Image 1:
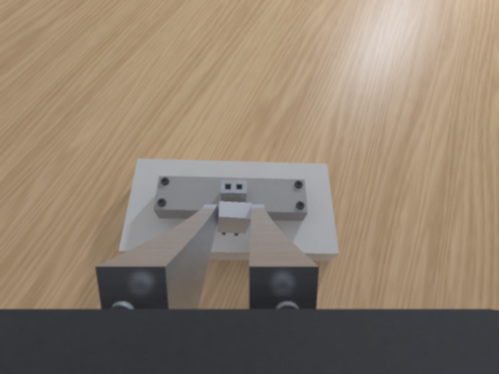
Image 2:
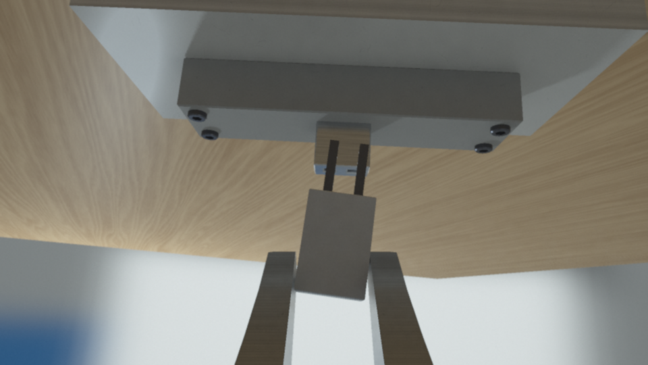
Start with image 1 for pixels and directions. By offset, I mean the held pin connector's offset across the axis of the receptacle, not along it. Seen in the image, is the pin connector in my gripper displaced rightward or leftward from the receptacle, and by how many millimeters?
Leftward, 3.3 mm
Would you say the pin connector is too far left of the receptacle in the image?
Yes
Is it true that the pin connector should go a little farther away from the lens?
Yes
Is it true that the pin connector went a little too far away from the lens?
No
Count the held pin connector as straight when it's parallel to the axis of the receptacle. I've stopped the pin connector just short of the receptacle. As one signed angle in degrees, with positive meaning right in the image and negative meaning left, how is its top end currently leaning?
4.8°
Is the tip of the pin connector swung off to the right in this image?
No.
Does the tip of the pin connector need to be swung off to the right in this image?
Yes.
